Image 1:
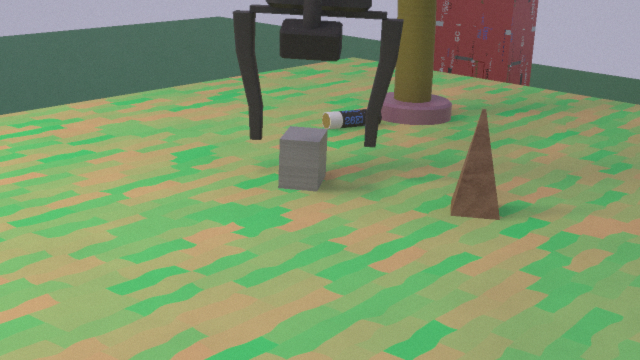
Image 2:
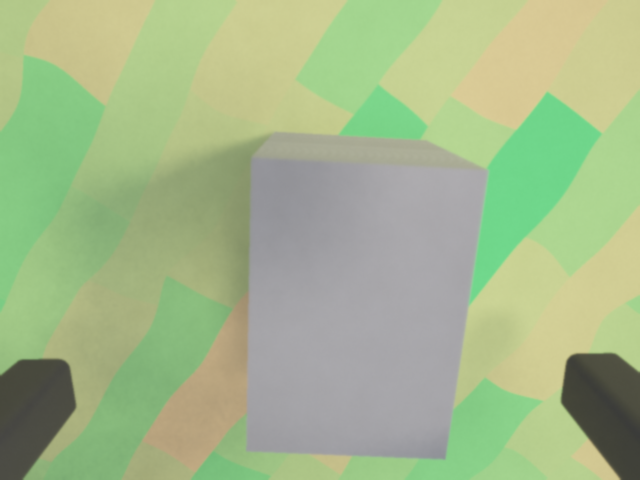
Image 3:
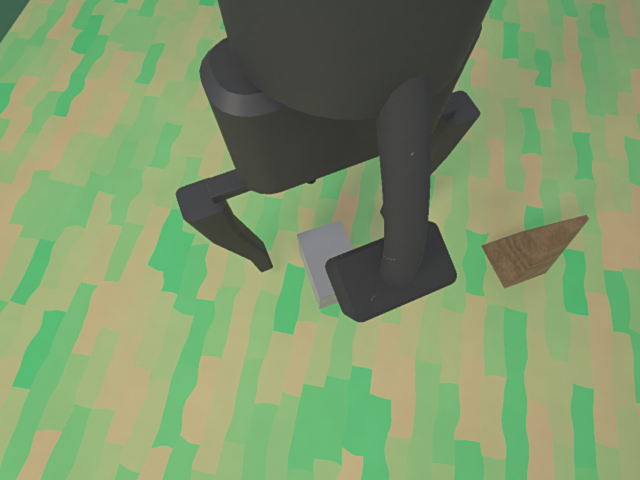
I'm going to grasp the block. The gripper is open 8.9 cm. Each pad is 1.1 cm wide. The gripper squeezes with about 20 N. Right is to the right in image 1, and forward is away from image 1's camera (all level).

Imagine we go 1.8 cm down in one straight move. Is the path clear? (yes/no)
yes
